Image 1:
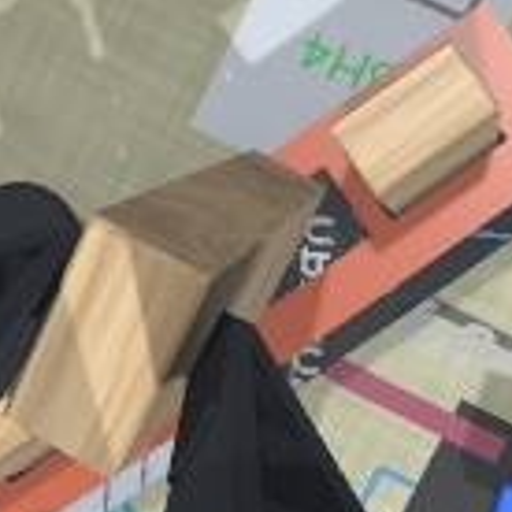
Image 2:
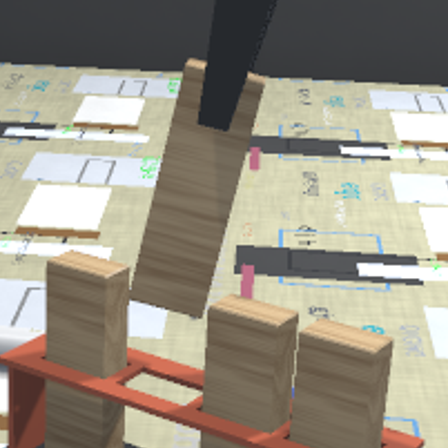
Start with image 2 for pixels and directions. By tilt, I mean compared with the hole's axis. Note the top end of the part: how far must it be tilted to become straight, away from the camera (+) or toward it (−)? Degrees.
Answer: -4°

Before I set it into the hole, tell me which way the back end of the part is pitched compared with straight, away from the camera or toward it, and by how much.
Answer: Away from the camera by 4°

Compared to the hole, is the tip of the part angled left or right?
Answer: Left.

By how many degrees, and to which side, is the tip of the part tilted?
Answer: 11° to the left

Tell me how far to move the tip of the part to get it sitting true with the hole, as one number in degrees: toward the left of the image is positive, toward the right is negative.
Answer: -11°
